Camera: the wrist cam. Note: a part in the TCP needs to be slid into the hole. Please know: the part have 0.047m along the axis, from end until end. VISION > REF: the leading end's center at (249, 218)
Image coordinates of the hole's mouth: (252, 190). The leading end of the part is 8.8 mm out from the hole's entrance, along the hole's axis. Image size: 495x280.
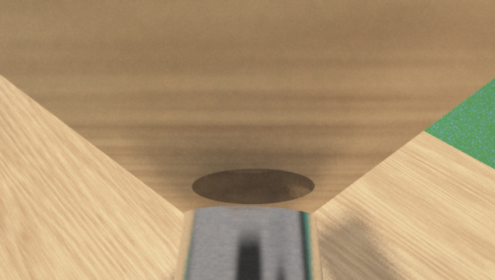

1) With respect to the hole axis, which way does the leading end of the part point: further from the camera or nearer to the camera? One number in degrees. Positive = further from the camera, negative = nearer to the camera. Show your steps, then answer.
If it were straight, the part would be seen about 81° from end-on
It's seen about 82° from end-on
Its back end leans 82 - 81 = 1° further from the camera, so its leading end points nearer to the camera
Final answer: -1
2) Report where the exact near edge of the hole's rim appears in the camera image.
(253, 168)
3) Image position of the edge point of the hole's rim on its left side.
(193, 190)
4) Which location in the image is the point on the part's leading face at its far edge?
(250, 226)
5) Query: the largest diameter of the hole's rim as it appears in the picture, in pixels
122
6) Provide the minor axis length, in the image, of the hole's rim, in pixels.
36
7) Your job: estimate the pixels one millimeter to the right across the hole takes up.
3.1
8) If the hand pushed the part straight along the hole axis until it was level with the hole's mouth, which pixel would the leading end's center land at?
(249, 189)
